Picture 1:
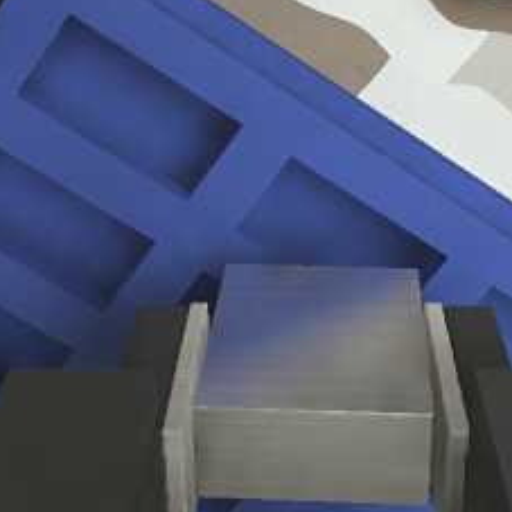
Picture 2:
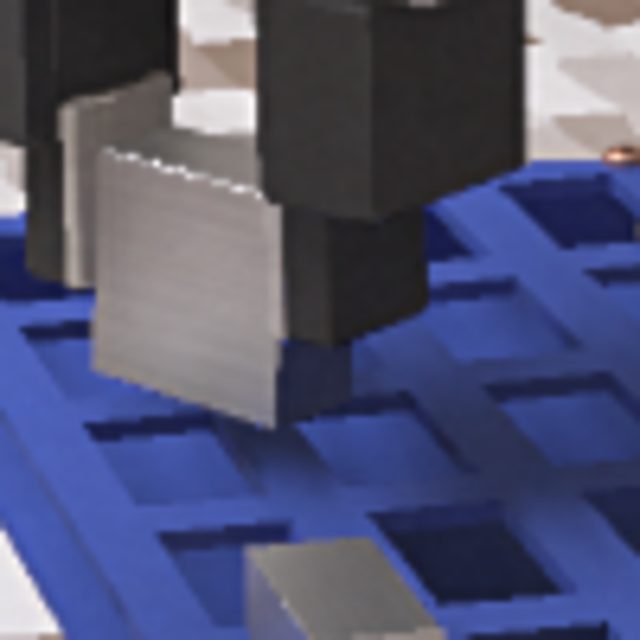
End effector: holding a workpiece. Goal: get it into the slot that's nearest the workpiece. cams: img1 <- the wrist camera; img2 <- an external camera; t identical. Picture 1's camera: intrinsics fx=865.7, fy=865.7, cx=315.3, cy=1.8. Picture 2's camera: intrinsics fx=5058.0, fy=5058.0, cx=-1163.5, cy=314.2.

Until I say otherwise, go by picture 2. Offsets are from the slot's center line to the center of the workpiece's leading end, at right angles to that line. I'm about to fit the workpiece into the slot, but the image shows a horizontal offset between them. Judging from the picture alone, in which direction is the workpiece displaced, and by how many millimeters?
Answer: Right, 6.2 mm.
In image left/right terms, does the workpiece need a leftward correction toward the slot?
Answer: Yes
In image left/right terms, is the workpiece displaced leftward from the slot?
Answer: No
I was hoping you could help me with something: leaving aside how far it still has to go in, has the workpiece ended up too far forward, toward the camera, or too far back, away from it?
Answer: back
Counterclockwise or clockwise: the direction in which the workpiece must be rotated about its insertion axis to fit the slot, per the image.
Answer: clockwise
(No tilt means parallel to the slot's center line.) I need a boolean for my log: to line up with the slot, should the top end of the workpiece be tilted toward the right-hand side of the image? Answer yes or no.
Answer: no
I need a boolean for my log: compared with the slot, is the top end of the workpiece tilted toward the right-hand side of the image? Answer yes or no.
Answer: yes
